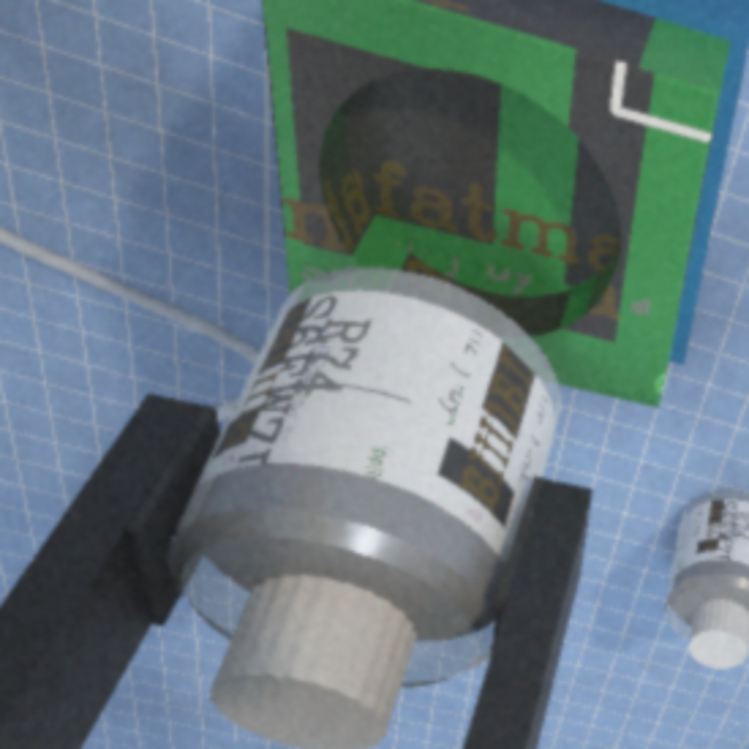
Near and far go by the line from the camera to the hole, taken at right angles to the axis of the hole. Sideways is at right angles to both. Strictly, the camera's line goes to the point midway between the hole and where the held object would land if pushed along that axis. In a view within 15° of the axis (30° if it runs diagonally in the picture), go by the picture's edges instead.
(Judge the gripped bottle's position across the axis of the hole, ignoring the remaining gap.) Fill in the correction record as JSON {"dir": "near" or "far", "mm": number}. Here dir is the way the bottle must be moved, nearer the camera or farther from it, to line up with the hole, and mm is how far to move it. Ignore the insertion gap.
{"dir": "near", "mm": 12.1}
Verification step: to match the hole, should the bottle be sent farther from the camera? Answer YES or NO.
NO
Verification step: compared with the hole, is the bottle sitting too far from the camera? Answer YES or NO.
YES
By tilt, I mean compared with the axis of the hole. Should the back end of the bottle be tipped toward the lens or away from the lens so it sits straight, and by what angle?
Toward the lens, 9°
